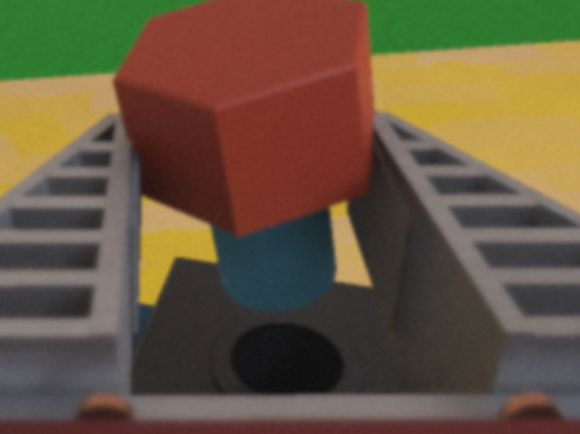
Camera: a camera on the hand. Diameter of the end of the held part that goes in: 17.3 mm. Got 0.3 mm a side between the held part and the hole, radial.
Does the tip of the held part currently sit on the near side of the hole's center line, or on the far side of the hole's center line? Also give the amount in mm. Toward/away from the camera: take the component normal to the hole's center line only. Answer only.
Far side, 1 mm
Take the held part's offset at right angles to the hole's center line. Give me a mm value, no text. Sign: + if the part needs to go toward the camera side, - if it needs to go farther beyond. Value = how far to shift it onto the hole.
1
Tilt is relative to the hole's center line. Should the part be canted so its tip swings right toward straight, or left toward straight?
Left
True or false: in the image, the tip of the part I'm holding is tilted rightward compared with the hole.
True
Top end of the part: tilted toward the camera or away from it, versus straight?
Toward
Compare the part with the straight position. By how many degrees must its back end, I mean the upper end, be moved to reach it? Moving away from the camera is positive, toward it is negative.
+4°
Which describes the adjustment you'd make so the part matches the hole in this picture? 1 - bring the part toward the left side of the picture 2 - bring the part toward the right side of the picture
2
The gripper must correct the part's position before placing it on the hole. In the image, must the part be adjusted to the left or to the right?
To the right
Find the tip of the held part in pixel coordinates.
[279, 281]
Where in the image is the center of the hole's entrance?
[286, 359]
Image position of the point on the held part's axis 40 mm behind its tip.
[242, 42]
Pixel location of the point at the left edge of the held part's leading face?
[236, 282]
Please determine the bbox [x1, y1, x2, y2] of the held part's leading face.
[236, 253, 324, 311]
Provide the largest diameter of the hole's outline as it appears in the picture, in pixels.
115 px
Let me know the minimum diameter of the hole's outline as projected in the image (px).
77 px
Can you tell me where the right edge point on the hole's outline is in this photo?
[344, 366]
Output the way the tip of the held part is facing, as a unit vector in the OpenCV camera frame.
[0.19, 0.83, 0.53]
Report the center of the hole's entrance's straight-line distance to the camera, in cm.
14.5 cm
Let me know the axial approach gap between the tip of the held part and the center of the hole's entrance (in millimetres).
14 mm
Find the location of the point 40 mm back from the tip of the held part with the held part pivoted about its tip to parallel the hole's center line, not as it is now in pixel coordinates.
[299, 32]
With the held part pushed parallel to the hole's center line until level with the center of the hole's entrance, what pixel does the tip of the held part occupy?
[274, 352]
